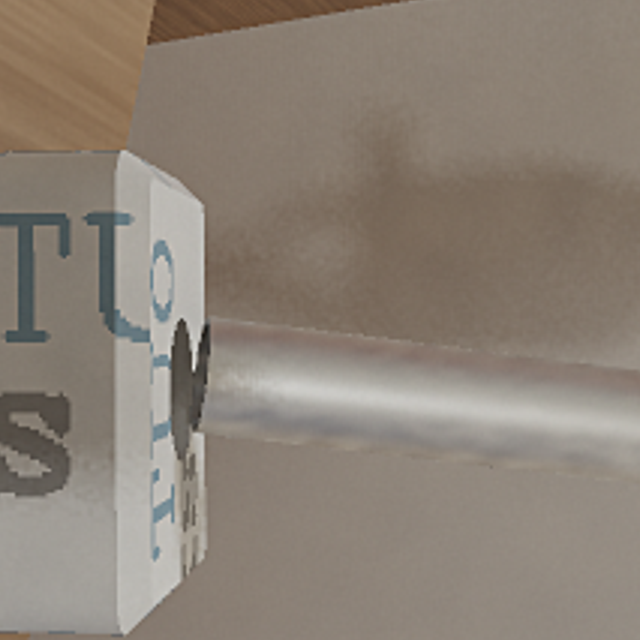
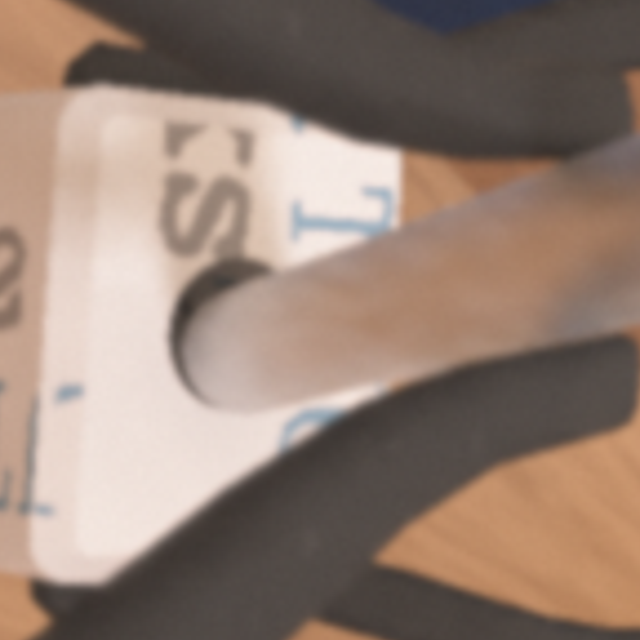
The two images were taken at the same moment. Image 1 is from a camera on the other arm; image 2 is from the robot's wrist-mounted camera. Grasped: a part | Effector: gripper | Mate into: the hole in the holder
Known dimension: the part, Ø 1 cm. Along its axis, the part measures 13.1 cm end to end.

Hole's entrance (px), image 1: (182, 389)
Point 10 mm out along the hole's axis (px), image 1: (298, 389)
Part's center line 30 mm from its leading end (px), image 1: (537, 414)
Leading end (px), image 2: (247, 351)
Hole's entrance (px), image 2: (237, 333)
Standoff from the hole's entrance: 1.6 mm

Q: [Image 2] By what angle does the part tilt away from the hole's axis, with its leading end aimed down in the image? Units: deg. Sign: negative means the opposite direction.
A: 7

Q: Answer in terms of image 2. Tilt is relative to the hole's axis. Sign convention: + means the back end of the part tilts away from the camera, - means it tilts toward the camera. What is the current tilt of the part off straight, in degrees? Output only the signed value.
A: -16
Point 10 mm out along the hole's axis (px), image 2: (313, 337)
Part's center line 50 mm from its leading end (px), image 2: (516, 268)
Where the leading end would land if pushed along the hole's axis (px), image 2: (235, 350)
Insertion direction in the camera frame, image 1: [-0.99, 0.01, 0.14]
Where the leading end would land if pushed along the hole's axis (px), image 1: (182, 374)

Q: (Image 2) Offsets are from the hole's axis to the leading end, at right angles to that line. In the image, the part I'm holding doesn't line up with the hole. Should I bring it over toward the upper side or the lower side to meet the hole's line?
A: upper
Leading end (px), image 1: (200, 374)

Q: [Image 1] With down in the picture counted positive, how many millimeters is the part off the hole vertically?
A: -1.3 mm

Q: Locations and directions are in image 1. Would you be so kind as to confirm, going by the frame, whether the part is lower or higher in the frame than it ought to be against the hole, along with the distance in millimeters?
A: Higher, 1.3 mm
